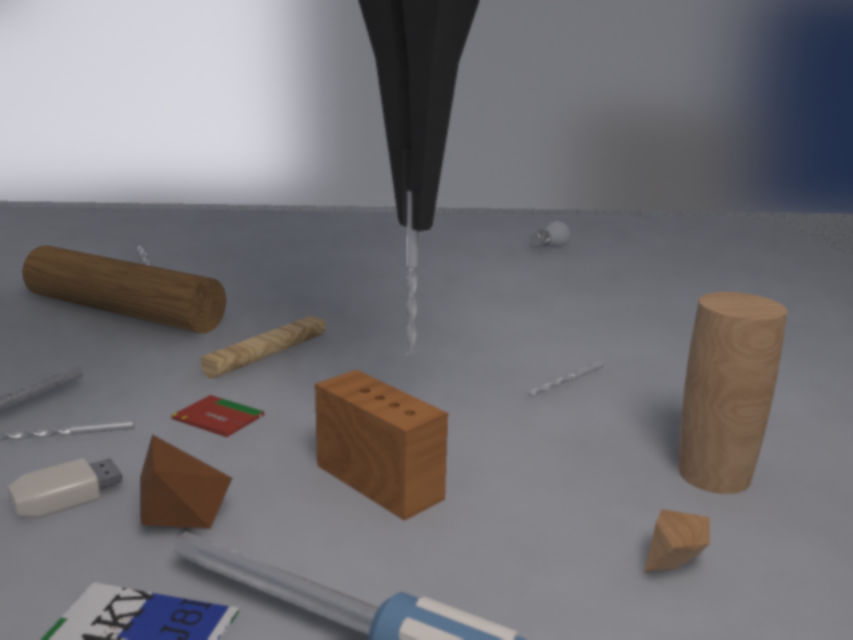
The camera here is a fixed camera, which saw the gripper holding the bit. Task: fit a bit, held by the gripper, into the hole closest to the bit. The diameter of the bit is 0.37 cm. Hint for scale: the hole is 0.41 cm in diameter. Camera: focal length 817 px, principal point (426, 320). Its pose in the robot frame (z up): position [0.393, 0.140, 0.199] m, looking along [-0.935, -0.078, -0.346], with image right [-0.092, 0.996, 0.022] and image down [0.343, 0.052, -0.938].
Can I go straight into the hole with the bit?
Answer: Yes. It's lined up and straight, so guide it straight in.
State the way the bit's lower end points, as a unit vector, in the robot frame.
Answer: [0.00, 0.00, -1.00]
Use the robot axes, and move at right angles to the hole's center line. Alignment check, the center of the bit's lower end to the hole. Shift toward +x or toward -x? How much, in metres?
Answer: 0.000 m
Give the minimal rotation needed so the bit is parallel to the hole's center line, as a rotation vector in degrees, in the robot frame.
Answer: [0, 0, 0]
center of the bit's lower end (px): (410, 352)
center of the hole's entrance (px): (409, 412)
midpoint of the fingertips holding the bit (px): (415, 227)
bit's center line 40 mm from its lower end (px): (412, 239)
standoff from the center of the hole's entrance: 0.023 m
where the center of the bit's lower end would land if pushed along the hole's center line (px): (409, 412)
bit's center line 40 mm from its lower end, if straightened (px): (412, 239)
